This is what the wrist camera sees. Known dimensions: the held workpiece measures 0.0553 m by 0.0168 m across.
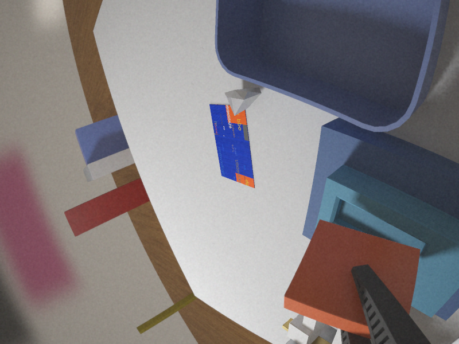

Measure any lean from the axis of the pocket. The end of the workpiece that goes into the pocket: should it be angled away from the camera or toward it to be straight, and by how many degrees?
Away from the camera, 10°
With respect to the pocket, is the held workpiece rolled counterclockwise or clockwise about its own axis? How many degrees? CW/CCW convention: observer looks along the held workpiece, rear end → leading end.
0°
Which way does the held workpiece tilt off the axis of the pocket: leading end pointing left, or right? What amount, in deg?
17° left
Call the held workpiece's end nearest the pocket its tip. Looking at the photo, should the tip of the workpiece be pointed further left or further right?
It should be pointed further right.
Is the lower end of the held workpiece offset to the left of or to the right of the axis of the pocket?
Left
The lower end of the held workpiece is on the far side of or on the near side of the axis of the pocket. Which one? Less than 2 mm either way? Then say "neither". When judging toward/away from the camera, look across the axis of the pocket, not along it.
neither
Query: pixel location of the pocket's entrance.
(376, 234)
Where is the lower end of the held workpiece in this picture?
(366, 243)
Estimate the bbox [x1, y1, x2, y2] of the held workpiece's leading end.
[316, 218, 420, 265]
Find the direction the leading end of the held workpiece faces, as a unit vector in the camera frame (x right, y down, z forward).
[0.51, -0.63, 0.58]
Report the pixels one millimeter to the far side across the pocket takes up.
1.4
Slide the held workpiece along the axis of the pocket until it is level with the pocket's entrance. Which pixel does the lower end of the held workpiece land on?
(375, 231)
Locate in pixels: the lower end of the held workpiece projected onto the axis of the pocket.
(368, 246)
